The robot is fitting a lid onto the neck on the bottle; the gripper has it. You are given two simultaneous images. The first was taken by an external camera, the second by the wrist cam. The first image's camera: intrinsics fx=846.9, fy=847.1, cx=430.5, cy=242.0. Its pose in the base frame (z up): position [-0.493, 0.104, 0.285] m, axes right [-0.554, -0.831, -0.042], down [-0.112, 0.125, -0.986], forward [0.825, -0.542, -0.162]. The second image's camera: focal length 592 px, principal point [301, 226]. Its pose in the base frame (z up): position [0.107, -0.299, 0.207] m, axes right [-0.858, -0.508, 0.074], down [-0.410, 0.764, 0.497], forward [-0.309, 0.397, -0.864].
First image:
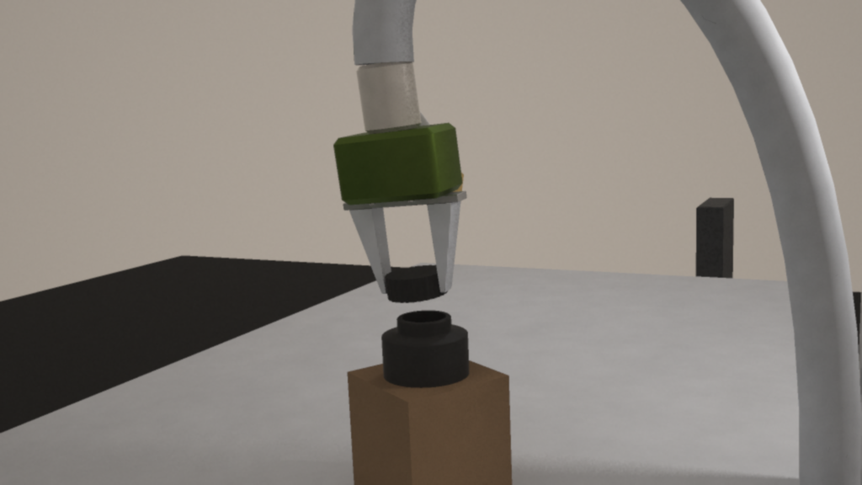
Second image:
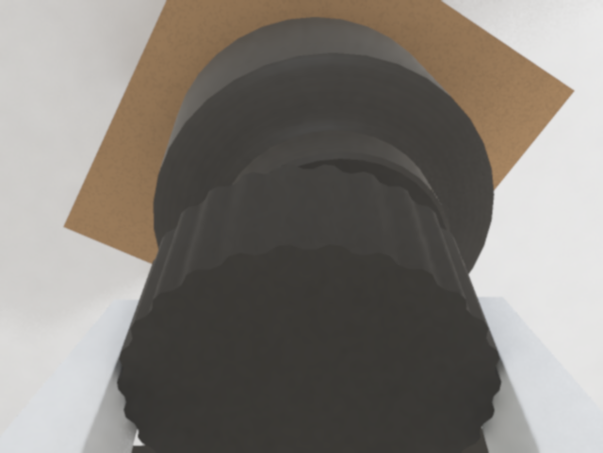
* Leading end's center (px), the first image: [418, 294]
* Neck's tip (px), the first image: [423, 316]
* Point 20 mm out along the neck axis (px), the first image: [422, 292]
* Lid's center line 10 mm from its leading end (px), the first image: [416, 282]
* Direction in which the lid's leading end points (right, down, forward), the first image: [0.13, 0.98, 0.17]
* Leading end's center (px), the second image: [307, 305]
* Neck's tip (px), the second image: [334, 264]
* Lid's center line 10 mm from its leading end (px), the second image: [308, 351]
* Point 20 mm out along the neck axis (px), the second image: [350, 335]
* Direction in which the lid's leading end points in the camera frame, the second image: [0.00, -0.54, 0.84]
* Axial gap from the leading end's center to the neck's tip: 17 mm
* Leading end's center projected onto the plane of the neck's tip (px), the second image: [300, 248]
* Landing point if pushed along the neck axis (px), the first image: [418, 314]

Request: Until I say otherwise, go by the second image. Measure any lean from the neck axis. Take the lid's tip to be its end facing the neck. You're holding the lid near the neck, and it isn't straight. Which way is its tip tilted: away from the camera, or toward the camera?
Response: toward

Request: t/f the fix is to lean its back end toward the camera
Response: true

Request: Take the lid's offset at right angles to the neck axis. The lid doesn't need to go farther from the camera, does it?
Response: Yes, it does.

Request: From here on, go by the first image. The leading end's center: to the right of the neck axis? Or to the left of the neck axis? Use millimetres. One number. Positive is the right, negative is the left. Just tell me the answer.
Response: -4

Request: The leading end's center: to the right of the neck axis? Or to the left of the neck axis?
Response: Left

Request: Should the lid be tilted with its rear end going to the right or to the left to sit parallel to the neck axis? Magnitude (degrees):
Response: Right, 5°

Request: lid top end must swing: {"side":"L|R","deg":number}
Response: {"side":"R","deg":5}
